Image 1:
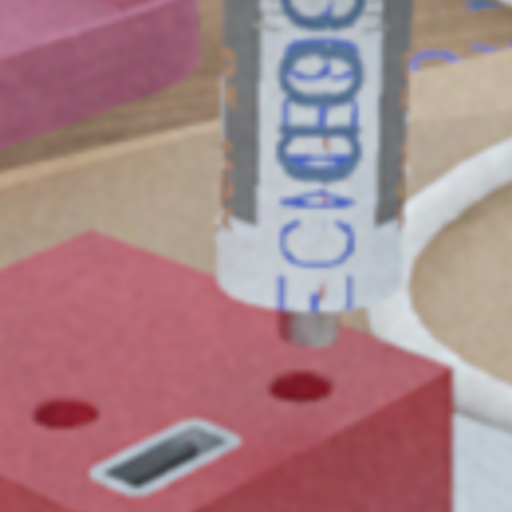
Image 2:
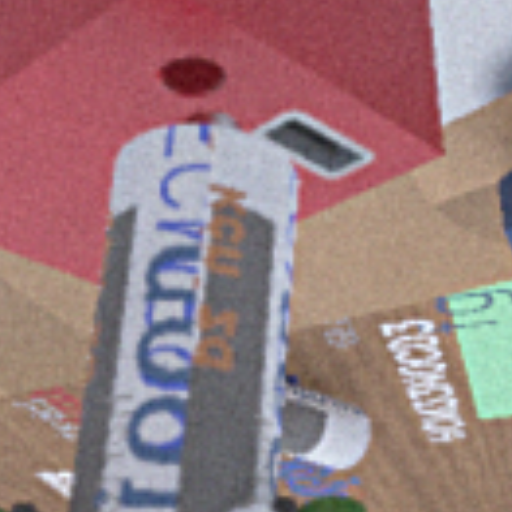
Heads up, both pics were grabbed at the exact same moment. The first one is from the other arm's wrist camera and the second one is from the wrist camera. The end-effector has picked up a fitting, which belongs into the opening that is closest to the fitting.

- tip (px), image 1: (308, 336)
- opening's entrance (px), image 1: (301, 386)
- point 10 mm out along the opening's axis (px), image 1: (299, 297)
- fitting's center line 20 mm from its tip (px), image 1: (314, 143)
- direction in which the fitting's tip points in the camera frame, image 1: [-0.02, 0.95, 0.32]
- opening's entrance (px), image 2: (191, 78)
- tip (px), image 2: (211, 128)
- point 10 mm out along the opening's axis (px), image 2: (193, 162)
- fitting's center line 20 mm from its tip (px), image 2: (193, 305)
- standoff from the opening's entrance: 6.6 mm
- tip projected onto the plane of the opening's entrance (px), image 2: (210, 73)
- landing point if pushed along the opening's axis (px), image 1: (310, 394)

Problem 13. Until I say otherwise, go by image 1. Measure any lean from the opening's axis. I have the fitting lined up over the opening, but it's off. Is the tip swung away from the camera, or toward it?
Toward the camera.

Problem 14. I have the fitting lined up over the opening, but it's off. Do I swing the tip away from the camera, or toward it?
Away from the camera.

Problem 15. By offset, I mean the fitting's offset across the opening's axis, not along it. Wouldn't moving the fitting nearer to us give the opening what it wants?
No

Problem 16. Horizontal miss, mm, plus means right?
0.9 mm

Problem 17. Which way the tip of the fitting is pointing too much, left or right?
It points too much to the left.

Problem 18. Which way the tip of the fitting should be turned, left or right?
It should be turned to the right.

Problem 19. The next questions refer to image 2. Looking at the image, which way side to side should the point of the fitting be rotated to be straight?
Left
